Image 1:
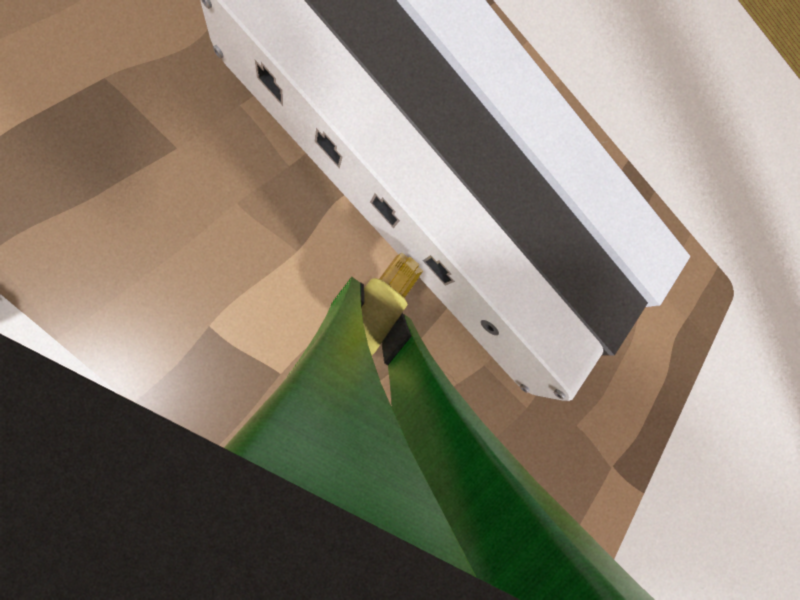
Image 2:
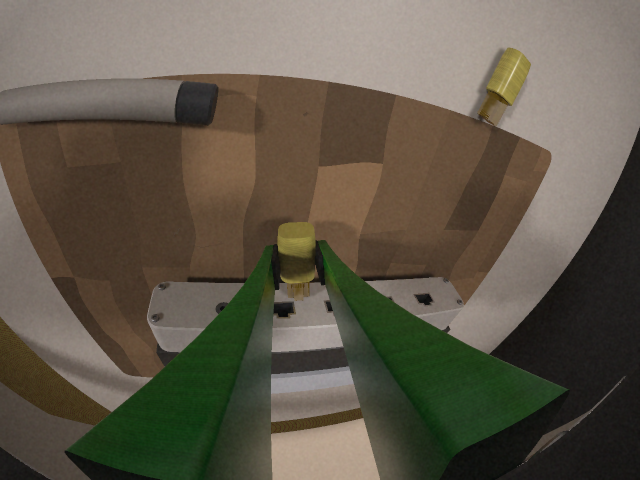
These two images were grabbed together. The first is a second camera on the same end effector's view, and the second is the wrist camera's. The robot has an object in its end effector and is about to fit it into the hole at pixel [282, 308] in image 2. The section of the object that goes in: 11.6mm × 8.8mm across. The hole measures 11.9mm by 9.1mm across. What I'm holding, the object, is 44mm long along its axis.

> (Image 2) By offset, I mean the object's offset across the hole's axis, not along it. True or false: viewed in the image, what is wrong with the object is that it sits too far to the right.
True
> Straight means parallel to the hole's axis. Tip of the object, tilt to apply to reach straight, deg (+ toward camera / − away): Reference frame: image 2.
2.5°
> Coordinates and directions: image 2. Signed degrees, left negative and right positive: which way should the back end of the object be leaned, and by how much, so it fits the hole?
+9.5°
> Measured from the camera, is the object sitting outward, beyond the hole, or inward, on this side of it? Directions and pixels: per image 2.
Outward
